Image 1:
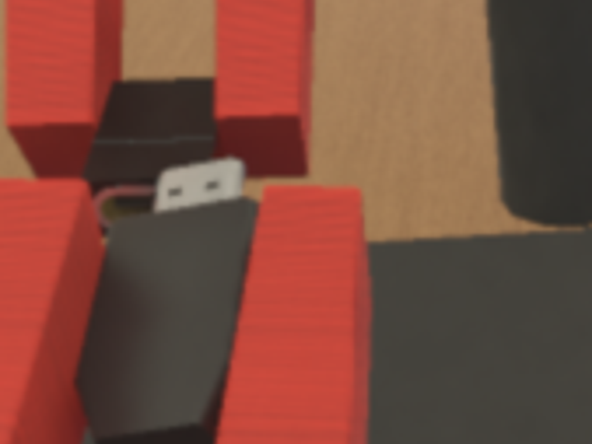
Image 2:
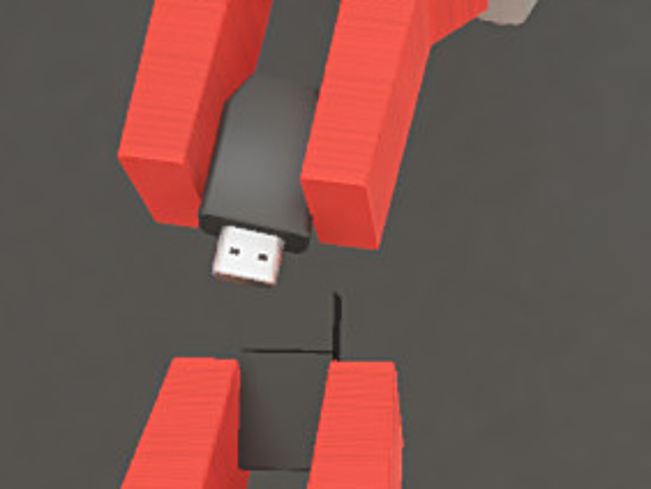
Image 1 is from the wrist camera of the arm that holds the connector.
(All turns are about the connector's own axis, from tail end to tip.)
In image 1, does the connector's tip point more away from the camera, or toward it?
Away
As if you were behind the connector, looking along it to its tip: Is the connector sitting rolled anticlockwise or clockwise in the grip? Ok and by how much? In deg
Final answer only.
Anticlockwise, 14°
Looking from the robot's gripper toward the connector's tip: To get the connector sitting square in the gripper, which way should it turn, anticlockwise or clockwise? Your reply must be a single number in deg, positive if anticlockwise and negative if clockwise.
-14
